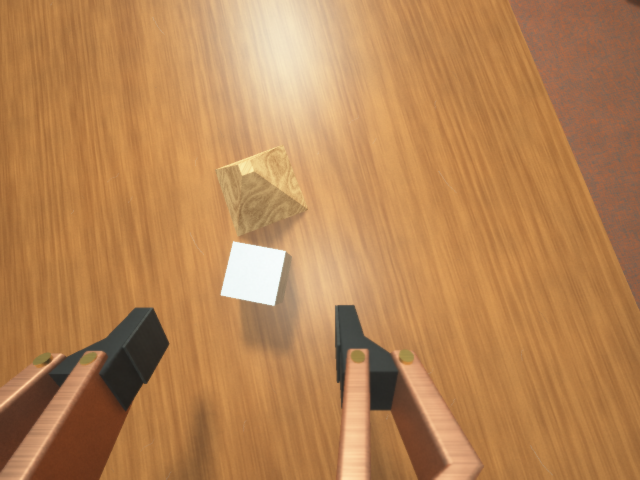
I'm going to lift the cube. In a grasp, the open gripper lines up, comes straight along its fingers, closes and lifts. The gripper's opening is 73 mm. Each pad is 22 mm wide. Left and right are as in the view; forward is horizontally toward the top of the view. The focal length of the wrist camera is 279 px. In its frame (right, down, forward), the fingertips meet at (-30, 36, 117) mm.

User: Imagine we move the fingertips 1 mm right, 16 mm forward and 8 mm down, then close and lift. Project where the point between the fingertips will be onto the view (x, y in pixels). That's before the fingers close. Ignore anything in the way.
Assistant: (255, 286)

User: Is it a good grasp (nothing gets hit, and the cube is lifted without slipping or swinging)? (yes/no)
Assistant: no

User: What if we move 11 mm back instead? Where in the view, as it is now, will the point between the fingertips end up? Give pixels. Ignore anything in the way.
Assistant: (246, 352)
